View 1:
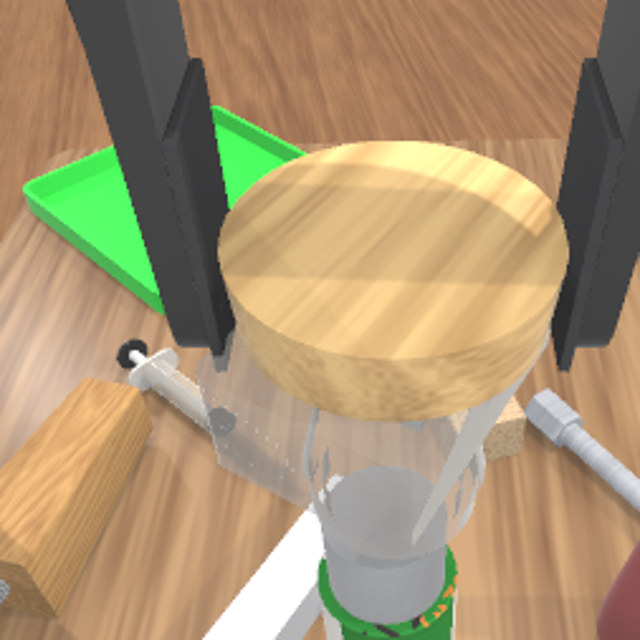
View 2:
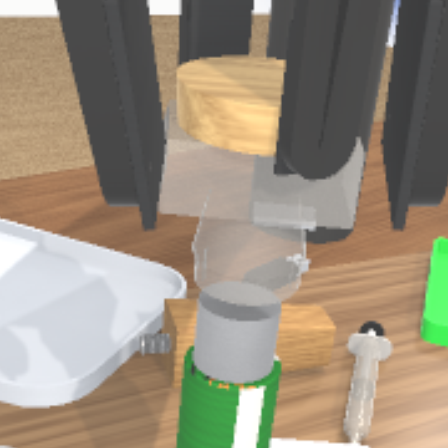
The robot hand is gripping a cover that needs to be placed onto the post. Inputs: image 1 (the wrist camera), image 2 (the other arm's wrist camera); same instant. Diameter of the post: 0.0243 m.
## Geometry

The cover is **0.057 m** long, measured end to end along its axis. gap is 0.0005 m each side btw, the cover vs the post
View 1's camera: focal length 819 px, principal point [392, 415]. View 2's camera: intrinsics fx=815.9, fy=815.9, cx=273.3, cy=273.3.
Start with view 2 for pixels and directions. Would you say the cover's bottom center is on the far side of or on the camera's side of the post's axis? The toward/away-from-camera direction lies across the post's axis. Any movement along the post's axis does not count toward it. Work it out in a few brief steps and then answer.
View 2: bottom at [246, 279], post at [240, 300]
View 1: bottom at [393, 489], post at [383, 514]
Let g be the gap along the axis, d the offset away from view 2's camera, and s the offset to the right in view 2
s ≈ 1.1 mm
In view 2 it looks 6.2 mm out along the axis: 0.89 g + 0.46 d = 6.2
In view 1 it looks 2.1 mm across the axis (right is positive): -0.8 d + 0.6 s = 2.1
Solving: g = 7.9 mm, d = -1.8 mm
Final answer: Camera's side

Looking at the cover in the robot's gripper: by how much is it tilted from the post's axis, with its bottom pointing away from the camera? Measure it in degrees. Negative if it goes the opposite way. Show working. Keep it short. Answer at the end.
If it were straight, the cover would be seen about 64° from end-on
It's seen about 61° from end-on
Its tail end leans 64 - 61 = 3° towards the camera, so its bottom points away from the camera
Final answer: +3

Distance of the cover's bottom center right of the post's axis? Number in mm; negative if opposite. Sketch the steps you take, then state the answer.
Bottom at [246, 279], post at [240, 300]
Gap along the axis ≈ 8.0 mm
Pushed straight on, it lands at [243, 303]
Its miss has a component of 3.7 px right
Scale that way ≈ 3.45 px/mm
Offset = 3.7 / 3.45 = 1.1 mm
Final answer: +1.1
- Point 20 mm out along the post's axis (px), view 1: [379, 446]
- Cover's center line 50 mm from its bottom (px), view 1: [393, 278]
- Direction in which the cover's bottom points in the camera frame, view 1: [0.00, 0.65, 0.76]
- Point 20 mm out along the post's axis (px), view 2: [248, 237]
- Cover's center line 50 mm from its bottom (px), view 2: [263, 108]
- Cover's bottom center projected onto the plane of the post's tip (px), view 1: [394, 514]
